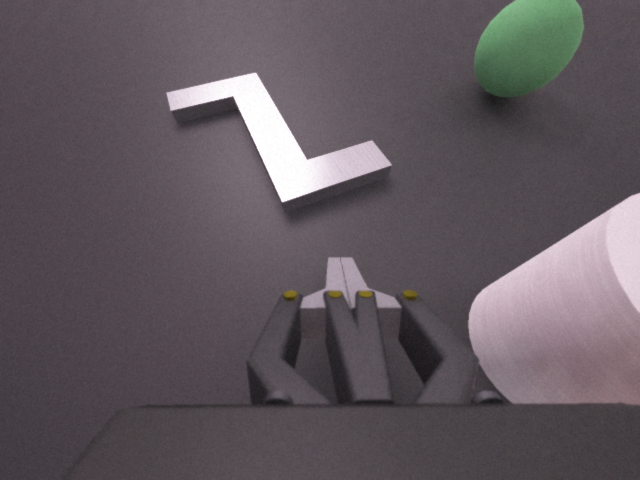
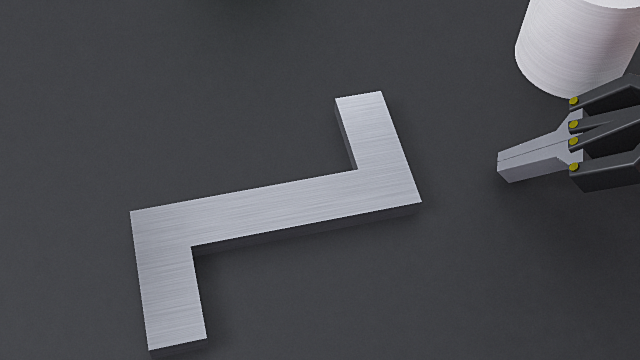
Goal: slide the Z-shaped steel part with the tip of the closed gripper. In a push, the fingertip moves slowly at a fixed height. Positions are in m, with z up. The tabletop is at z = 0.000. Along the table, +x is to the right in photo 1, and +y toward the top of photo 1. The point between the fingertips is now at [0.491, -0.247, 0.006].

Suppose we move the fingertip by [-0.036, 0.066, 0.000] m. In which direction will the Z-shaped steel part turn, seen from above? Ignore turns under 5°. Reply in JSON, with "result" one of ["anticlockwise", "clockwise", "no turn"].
{"result": "no turn"}

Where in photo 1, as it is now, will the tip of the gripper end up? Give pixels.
[280, 173]
